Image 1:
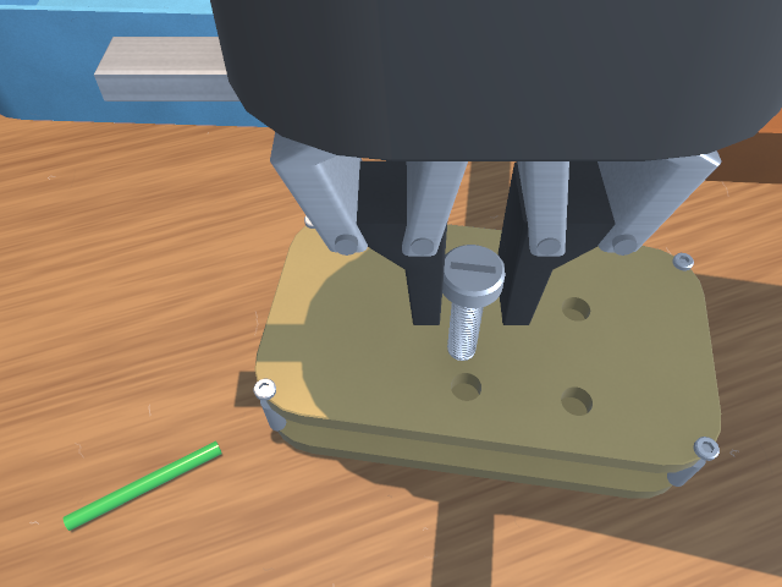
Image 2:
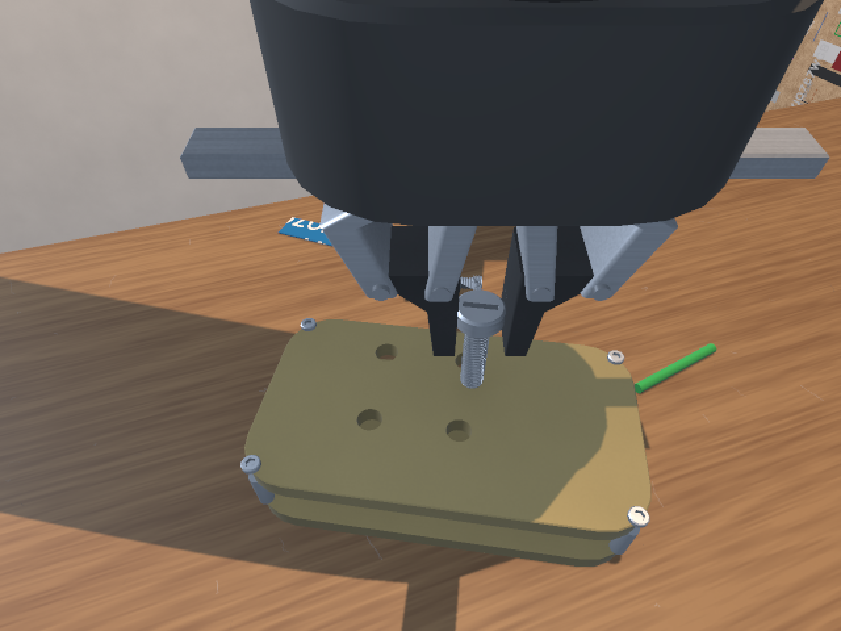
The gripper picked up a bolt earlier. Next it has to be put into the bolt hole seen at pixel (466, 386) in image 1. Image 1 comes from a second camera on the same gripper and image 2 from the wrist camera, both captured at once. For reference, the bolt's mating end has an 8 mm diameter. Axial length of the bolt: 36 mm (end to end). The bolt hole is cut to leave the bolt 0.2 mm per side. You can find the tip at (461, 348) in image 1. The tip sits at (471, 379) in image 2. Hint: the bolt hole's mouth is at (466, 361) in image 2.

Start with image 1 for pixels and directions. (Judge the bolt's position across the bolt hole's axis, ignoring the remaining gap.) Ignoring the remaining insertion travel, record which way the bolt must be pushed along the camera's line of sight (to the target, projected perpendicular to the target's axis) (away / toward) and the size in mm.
Toward, 10.0 mm

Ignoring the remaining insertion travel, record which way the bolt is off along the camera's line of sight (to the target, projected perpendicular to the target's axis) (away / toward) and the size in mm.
Away, 10.0 mm

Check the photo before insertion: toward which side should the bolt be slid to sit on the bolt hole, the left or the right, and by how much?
The right, 3.0 mm

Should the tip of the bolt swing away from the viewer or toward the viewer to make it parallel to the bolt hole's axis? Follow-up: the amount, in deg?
1° away

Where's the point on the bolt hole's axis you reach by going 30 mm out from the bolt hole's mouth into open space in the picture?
(476, 328)

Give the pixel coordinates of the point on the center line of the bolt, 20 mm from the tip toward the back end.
(467, 307)

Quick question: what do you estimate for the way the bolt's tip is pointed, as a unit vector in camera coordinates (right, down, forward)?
[0.00, 0.59, 0.81]

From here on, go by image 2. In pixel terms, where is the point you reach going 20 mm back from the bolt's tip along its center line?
(476, 342)

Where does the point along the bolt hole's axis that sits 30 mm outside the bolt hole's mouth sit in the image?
(472, 300)

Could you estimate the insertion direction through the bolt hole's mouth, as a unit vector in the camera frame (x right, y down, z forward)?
[0.00, 0.69, 0.73]

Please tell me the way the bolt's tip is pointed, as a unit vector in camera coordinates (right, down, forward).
[0.00, 0.67, 0.74]

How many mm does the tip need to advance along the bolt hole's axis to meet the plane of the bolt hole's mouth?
2.4 mm

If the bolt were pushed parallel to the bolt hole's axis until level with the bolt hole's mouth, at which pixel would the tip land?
(471, 384)

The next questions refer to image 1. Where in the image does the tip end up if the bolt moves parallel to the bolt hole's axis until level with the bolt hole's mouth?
(460, 353)
